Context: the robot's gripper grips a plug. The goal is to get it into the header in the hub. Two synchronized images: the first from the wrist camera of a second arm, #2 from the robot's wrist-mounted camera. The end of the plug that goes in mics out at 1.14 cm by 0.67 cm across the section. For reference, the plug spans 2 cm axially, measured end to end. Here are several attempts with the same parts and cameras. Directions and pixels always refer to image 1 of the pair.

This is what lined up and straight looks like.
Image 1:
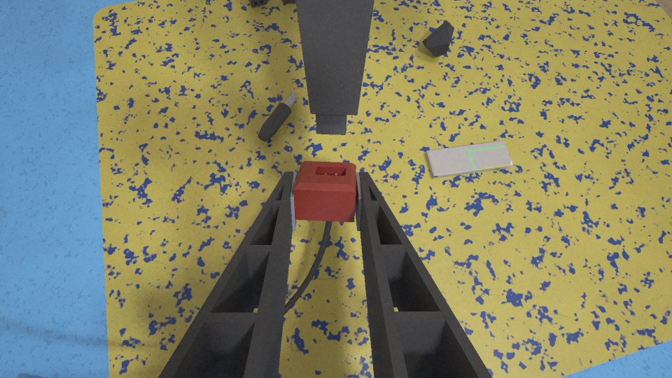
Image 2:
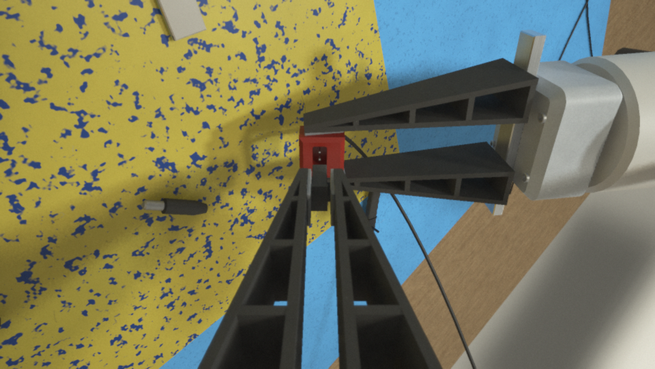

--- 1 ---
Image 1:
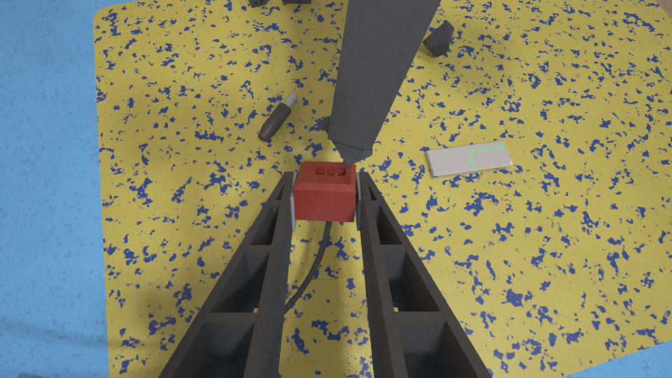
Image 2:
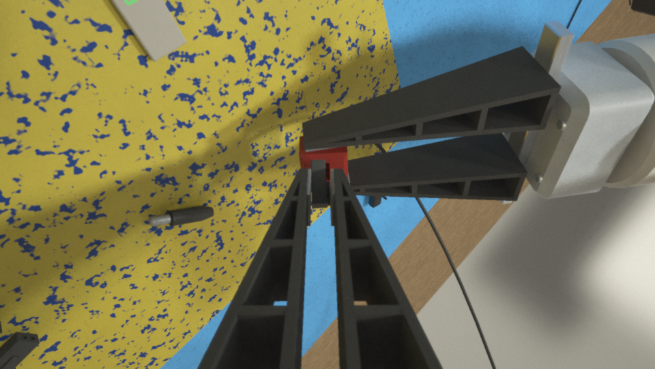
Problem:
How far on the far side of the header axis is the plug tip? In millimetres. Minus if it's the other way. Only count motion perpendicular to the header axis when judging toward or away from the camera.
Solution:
1

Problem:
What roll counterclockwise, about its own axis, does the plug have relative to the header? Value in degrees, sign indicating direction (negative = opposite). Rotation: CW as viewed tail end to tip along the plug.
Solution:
-4

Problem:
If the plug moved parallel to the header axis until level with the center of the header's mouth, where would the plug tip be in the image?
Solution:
(359, 170)

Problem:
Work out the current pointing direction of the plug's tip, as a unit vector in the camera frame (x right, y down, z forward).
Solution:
[0.50, 0.76, 0.41]

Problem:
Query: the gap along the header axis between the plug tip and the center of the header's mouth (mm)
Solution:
6 mm
